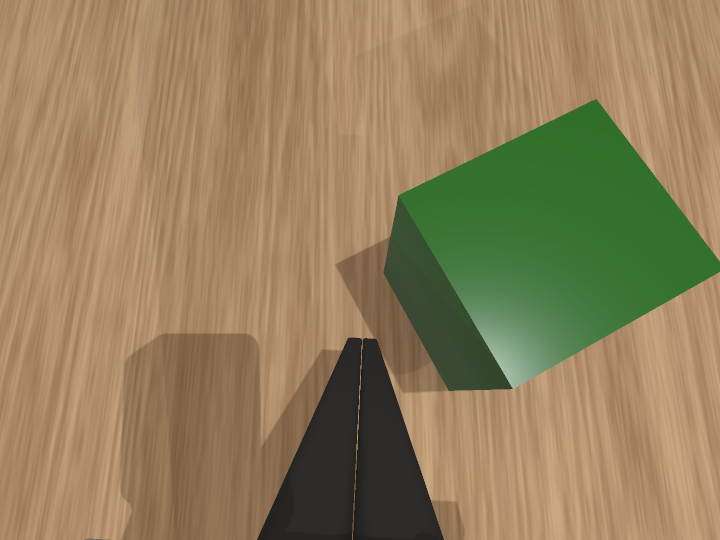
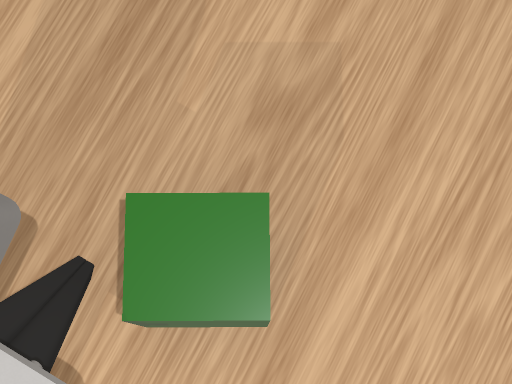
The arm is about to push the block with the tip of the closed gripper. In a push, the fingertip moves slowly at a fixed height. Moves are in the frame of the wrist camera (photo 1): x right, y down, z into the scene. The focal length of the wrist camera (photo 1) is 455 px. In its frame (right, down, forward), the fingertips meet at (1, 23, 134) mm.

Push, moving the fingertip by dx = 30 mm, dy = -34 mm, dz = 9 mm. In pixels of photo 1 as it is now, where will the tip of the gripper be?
(458, 235)

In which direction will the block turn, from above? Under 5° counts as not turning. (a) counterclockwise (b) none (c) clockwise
c
